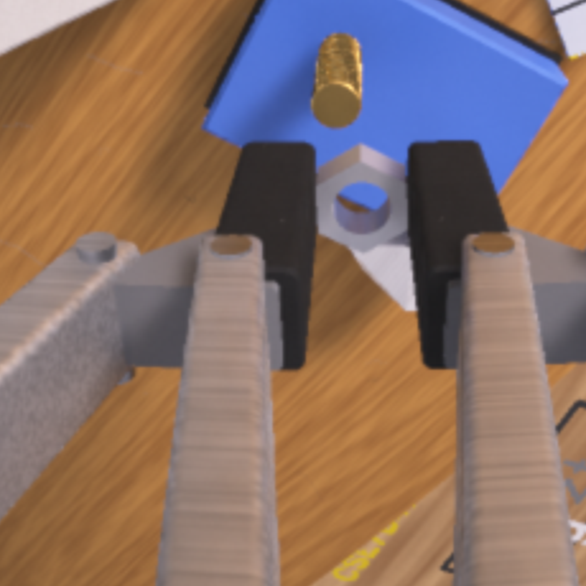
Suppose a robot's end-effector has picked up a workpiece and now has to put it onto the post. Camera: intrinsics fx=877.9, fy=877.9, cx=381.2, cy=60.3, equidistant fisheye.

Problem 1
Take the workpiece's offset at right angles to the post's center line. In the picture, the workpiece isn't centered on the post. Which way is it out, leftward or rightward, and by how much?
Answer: Rightward, 4 mm
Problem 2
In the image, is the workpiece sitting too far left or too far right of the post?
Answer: Right
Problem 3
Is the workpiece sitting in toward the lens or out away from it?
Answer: out
